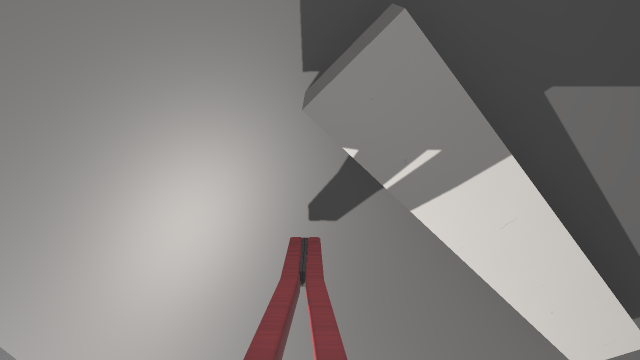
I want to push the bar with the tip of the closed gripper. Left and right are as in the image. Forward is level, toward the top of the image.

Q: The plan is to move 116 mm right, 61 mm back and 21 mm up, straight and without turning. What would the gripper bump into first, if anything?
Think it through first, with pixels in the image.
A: Path of the gripper's tip: (305, 245) to (515, 354)
Height above the table: 14 mm to 35 mm
Nothing is in the way.
Answer: Nothing
